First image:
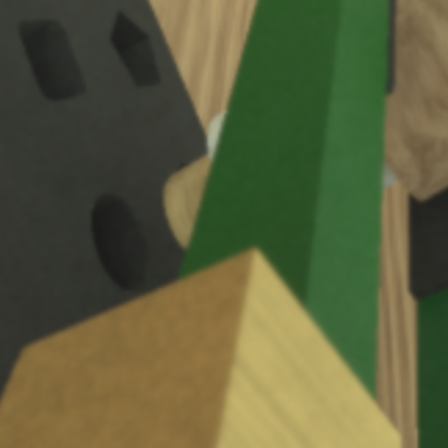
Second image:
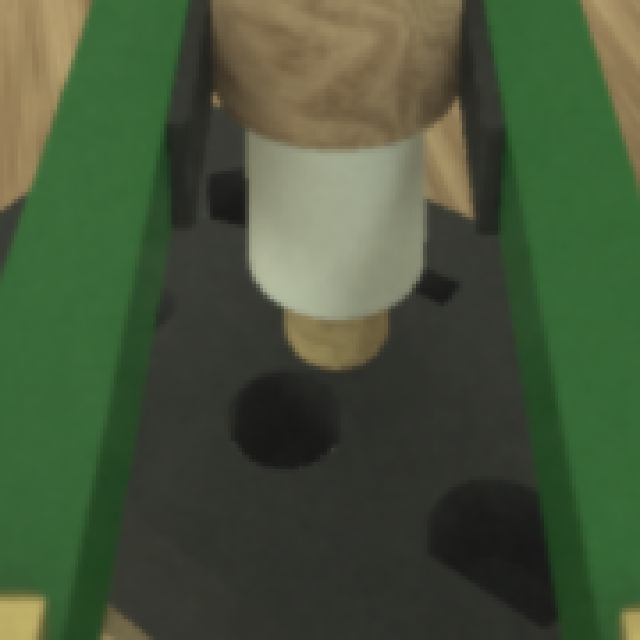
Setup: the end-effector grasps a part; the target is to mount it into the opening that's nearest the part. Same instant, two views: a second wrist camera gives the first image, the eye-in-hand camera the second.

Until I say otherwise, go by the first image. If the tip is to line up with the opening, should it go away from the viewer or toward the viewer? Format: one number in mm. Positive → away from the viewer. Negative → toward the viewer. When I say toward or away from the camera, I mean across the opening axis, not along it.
-9
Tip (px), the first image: [186, 216]
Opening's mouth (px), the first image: [121, 241]
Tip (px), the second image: [336, 329]
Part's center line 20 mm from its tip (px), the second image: [336, 188]
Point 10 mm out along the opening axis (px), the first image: [178, 208]
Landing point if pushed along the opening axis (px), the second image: [336, 375]
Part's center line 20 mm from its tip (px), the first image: [294, 153]
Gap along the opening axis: 7 mm
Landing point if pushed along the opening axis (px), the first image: [150, 237]
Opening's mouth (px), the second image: [286, 416]
